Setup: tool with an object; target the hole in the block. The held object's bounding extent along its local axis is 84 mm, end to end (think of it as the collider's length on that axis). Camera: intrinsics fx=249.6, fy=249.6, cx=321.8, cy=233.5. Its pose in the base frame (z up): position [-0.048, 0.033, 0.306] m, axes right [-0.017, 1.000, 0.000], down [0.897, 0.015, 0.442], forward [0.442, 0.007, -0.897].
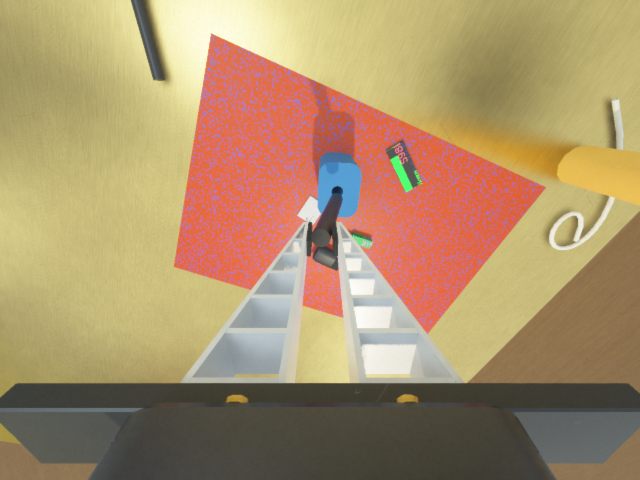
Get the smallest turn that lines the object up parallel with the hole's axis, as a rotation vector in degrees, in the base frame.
[-9, 3, 0]
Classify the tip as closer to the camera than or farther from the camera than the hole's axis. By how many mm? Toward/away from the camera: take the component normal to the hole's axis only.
3.0 mm closer
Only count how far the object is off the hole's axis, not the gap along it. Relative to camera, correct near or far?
Far
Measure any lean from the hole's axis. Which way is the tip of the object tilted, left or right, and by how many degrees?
Right, 8.3 degrees
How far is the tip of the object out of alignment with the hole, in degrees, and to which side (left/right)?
8.3 degrees, right
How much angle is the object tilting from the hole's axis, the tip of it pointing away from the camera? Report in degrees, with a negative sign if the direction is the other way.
4.8
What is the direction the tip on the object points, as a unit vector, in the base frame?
[0.05, 0.16, -0.99]
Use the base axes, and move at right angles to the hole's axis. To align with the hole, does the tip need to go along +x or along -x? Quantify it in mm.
2.5 mm +x
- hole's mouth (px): x=337, y=191
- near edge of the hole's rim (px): x=336, y=186
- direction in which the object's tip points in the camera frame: [0.16, -0.39, 0.91]
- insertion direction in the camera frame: [0.00, -0.44, 0.90]
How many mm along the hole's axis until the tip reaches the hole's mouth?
Can't tell exactly at this size: about 11 to 37 mm. A closer look would help.
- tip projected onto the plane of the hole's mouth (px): x=334, y=189
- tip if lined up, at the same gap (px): x=339, y=202
